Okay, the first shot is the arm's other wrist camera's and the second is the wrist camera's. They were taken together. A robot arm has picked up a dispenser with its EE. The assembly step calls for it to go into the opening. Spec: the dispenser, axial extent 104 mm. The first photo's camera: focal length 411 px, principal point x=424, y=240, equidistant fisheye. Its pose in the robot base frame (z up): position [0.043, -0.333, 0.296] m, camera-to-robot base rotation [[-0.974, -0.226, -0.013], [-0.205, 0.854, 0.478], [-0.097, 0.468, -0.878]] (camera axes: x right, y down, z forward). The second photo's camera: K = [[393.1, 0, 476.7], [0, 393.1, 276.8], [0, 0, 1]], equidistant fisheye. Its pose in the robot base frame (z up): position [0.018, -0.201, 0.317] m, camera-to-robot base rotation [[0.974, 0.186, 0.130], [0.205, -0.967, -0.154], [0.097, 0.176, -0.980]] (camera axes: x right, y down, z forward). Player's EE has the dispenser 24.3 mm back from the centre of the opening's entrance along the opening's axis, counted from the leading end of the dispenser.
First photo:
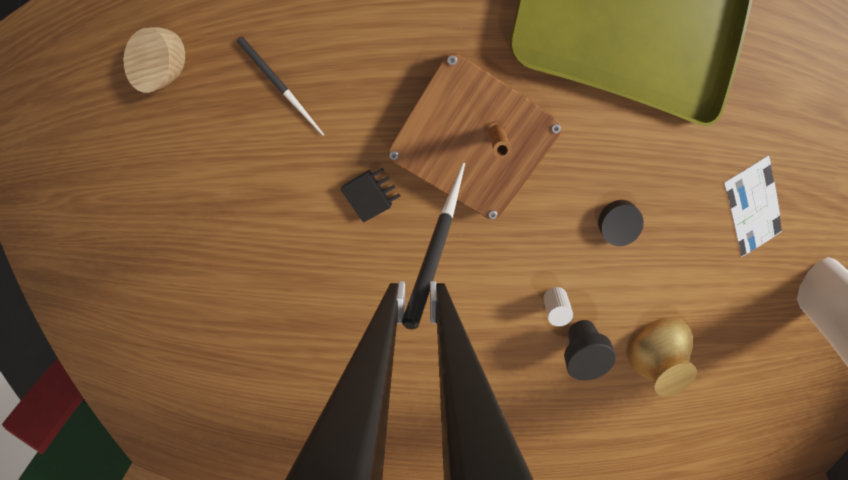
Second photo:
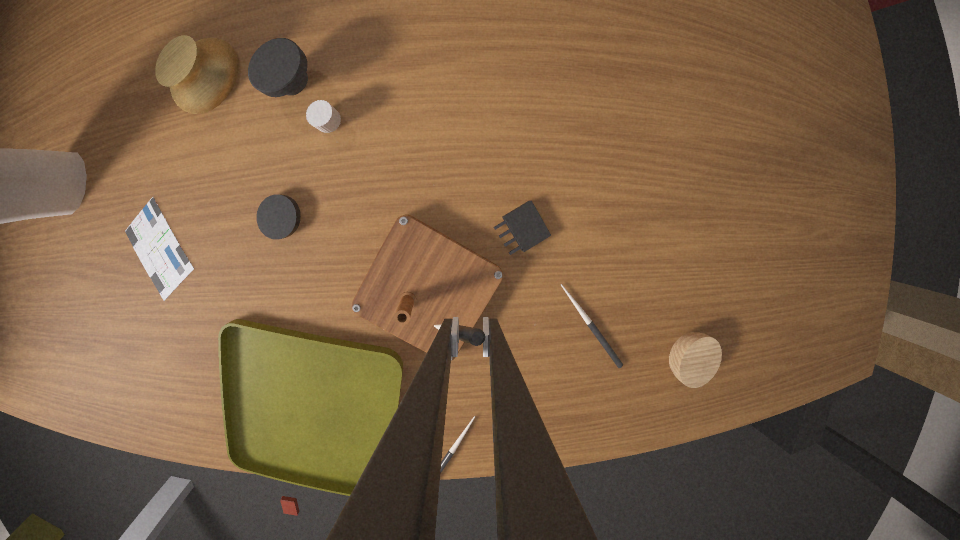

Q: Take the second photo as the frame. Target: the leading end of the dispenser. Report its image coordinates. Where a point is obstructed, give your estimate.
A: x=434, y=325
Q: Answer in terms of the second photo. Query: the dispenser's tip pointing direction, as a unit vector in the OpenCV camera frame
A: [-0.25, 0.08, 0.97]
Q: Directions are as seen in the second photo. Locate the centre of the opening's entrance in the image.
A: x=402, y=317
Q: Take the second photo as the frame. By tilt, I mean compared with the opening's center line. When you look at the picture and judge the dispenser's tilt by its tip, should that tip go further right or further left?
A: The tip should go further right.
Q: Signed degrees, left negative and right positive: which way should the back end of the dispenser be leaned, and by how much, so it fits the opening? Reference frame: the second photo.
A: -5.8°
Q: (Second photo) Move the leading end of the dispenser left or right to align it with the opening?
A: left
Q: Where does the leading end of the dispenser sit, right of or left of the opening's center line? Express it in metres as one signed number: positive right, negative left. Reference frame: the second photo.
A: 0.0213
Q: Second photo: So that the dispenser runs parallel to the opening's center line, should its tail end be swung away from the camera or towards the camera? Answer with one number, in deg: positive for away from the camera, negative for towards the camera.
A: 16.2
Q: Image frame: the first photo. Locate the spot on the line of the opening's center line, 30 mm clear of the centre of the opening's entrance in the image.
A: x=507, y=166
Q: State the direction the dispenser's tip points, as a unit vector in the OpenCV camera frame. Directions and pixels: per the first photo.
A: [0.25, -0.66, 0.71]
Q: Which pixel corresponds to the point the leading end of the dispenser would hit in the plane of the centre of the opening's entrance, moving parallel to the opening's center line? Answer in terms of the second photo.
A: x=434, y=314
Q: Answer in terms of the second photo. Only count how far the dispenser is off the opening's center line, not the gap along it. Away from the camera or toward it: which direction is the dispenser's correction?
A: Away from the camera.
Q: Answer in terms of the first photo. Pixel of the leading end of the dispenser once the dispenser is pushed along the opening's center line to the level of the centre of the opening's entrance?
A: x=464, y=151
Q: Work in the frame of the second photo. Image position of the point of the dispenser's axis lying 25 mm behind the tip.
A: x=441, y=327
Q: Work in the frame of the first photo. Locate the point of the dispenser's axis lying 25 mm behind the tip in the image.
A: x=454, y=191
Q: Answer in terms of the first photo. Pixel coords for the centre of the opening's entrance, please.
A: x=502, y=150
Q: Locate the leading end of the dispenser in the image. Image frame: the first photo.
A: x=463, y=163
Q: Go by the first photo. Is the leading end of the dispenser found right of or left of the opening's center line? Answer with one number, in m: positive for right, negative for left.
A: -0.0220
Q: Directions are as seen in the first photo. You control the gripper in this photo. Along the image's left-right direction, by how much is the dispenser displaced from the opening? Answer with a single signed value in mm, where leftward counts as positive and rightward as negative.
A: +22.0 mm
